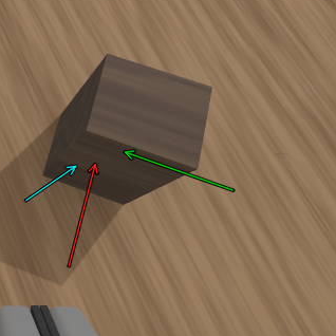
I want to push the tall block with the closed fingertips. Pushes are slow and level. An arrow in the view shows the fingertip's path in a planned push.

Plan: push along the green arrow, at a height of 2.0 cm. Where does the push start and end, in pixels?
From [233, 190] to [125, 152]

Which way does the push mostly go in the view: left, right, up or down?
left

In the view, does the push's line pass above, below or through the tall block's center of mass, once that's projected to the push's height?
Through it

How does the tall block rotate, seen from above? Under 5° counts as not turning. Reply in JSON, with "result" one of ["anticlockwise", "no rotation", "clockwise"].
{"result": "no rotation"}
